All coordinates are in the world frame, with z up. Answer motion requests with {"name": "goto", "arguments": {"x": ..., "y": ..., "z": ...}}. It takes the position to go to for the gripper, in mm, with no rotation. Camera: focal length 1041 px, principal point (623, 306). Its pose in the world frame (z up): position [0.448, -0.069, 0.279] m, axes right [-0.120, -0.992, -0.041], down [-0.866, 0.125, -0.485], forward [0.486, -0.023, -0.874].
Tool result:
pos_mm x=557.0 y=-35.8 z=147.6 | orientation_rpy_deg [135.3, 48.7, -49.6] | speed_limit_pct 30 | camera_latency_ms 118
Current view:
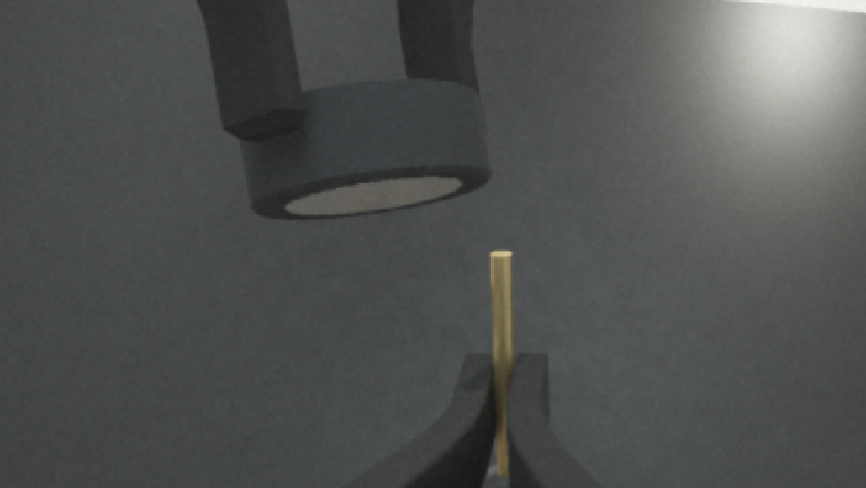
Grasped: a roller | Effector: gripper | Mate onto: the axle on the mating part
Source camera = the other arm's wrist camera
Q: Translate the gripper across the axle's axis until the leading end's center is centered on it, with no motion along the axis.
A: {"name": "goto", "arguments": {"x": 547.5, "y": -56.1, "z": 153.1}}

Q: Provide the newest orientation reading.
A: [135.3, 48.7, -49.6]
